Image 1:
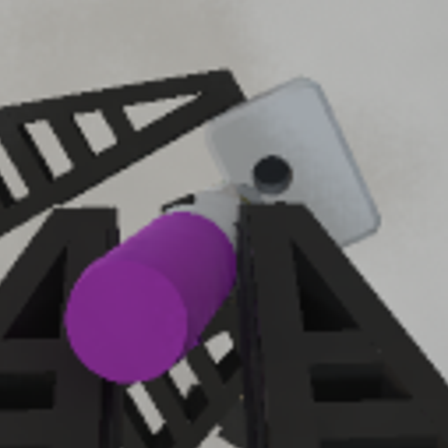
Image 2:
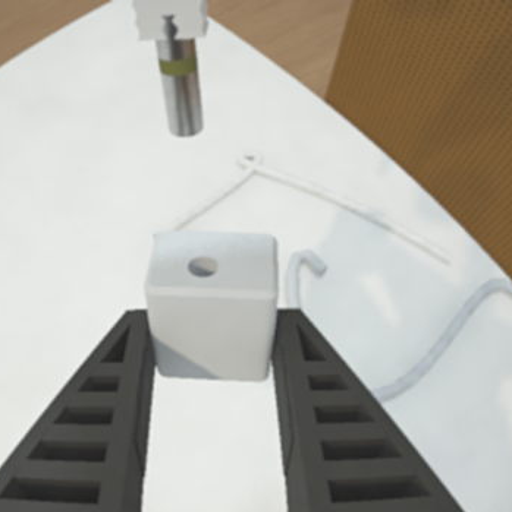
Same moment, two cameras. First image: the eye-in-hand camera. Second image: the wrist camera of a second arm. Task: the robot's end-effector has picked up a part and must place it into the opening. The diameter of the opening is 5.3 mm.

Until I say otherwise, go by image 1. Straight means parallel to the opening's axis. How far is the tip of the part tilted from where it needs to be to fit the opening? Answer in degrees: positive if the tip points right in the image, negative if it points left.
+7°
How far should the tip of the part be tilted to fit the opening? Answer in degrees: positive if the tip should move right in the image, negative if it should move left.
-7°
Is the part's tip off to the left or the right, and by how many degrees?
The right, 7°
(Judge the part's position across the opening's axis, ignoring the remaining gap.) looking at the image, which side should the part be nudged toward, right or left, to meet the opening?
right
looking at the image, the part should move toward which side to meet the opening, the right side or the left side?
the right side
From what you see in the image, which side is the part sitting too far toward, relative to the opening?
The left
